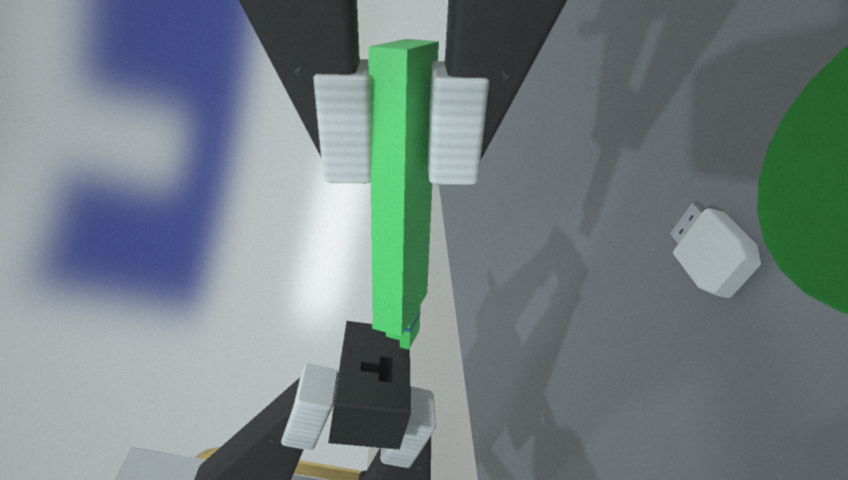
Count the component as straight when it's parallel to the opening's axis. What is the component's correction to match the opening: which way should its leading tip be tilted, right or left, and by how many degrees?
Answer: Left, 10.2 degrees

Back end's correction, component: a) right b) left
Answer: a

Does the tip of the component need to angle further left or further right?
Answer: Further left

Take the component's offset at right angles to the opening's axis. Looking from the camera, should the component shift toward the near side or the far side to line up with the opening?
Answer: Near side

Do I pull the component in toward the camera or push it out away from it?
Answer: Pull it in toward the camera, 2.9 mm.

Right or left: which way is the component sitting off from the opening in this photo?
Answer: right

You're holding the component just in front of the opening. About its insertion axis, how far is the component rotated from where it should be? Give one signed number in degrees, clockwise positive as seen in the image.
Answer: +22.3°

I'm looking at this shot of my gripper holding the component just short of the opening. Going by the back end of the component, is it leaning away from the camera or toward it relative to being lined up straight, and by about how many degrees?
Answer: Away from the camera, 3.8°

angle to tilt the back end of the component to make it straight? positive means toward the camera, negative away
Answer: +3.8°
